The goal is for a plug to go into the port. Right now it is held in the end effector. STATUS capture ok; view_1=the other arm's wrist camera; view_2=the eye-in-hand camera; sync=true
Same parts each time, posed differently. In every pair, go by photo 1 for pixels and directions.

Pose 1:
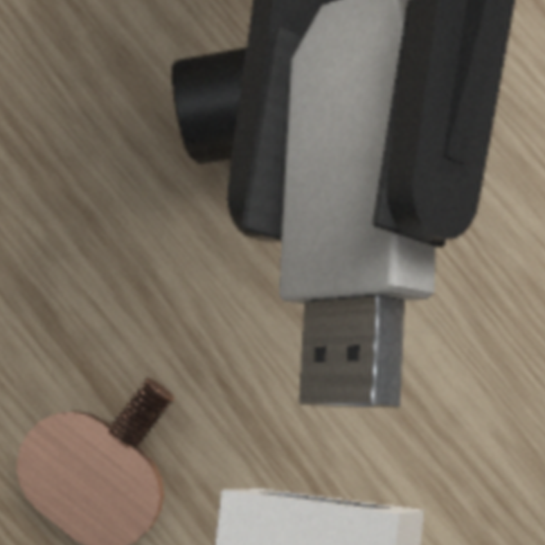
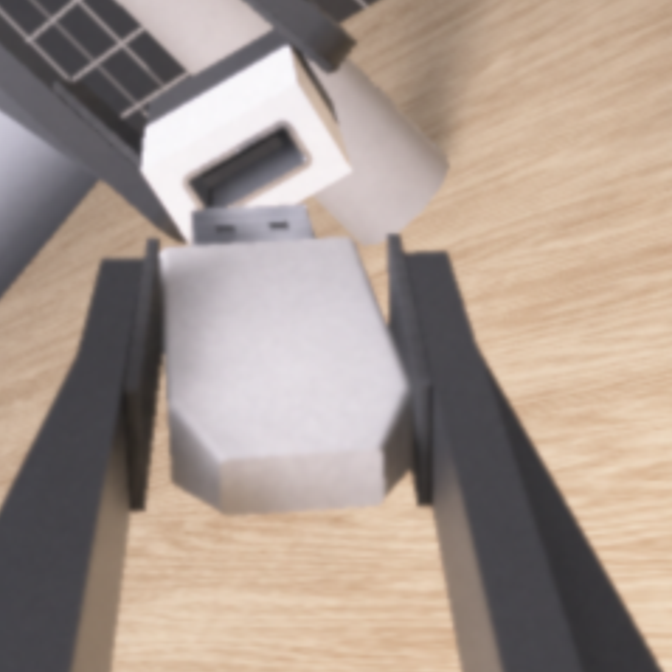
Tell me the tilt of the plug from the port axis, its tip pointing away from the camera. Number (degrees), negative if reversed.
-1

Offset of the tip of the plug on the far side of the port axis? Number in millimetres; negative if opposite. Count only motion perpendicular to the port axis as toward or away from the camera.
1.0

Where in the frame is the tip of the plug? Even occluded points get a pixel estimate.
(348, 406)

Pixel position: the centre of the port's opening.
(325, 500)

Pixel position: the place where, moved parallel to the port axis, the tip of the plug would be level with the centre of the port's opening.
(338, 501)

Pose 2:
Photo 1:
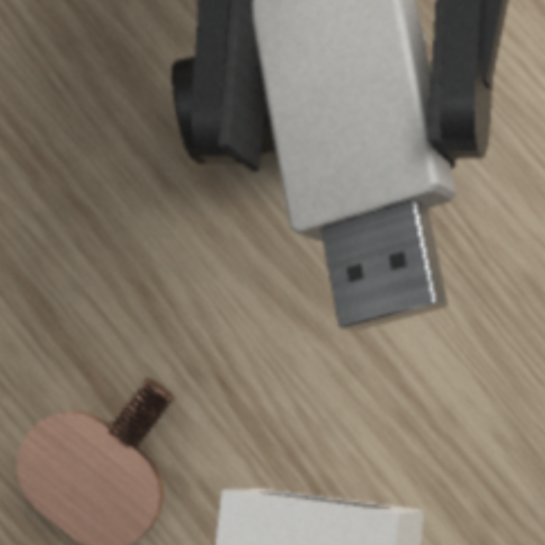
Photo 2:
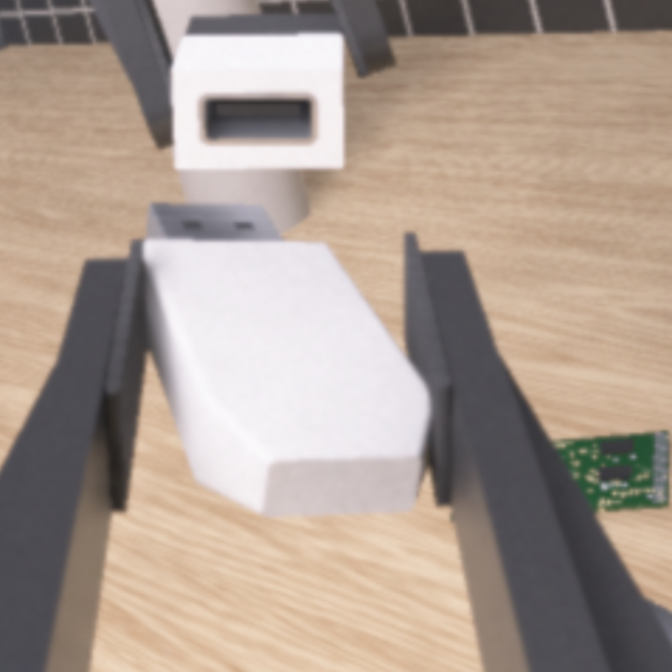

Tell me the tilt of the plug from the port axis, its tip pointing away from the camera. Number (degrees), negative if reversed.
-5

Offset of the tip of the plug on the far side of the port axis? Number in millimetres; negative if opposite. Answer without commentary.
2.2

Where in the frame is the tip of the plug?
(393, 318)

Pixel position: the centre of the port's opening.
(325, 500)

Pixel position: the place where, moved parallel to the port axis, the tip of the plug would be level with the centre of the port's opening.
(373, 504)

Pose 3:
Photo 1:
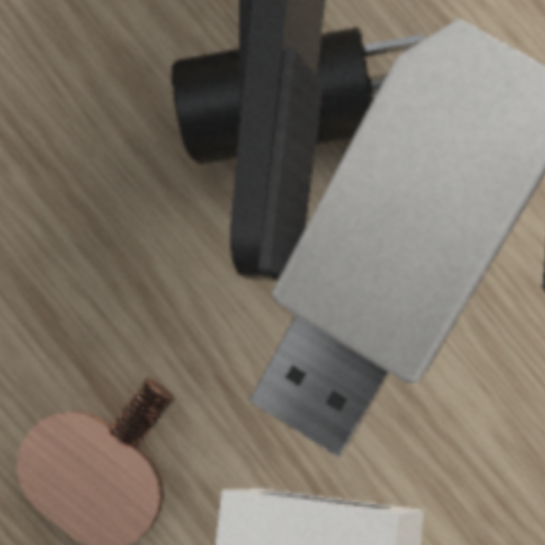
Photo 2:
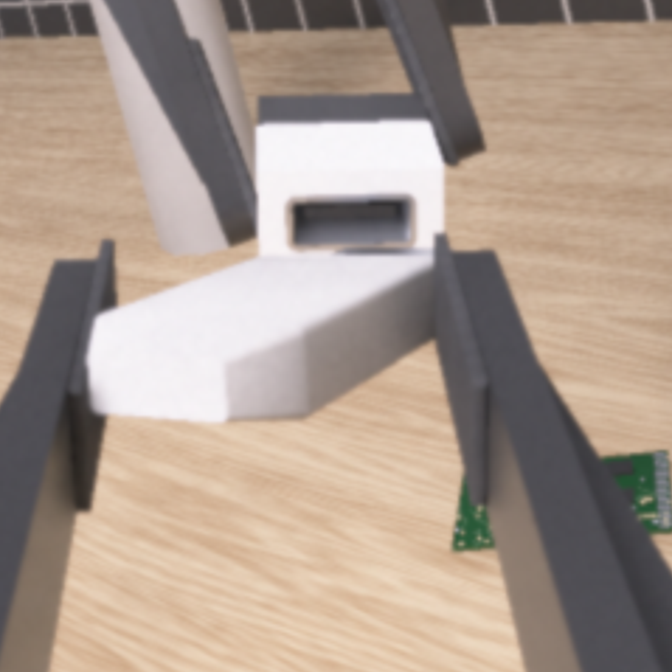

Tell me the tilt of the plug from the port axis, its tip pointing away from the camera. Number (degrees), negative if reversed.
24

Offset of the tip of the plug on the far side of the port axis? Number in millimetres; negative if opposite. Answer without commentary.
2.8

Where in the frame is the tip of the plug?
(298, 424)

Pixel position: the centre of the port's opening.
(325, 500)

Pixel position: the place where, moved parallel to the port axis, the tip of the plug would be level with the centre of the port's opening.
(290, 495)

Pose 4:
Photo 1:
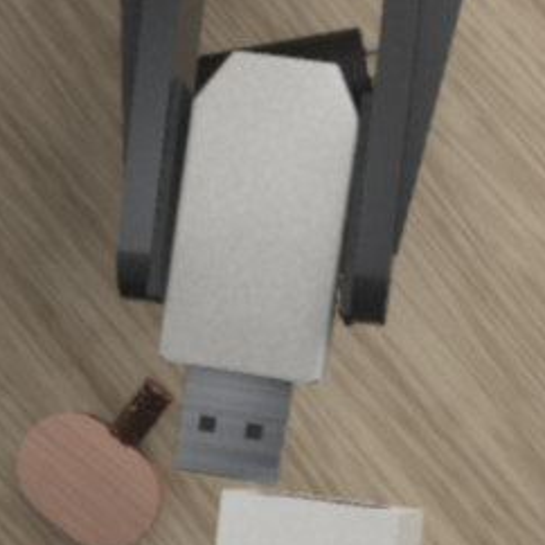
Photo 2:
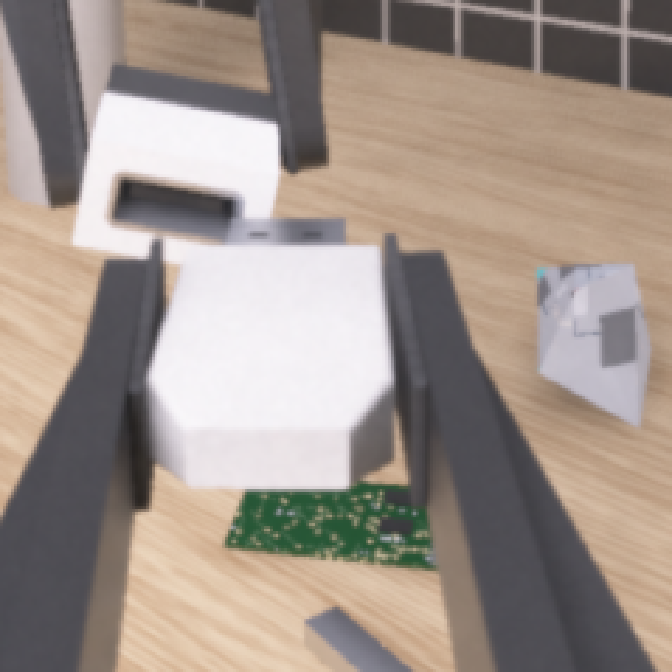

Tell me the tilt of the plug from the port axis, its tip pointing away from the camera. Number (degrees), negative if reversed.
8

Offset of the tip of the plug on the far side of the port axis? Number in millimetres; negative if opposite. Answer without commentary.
4.1

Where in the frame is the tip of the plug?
(226, 474)

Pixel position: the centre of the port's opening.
(325, 500)

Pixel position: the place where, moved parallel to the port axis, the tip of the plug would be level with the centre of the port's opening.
(225, 487)
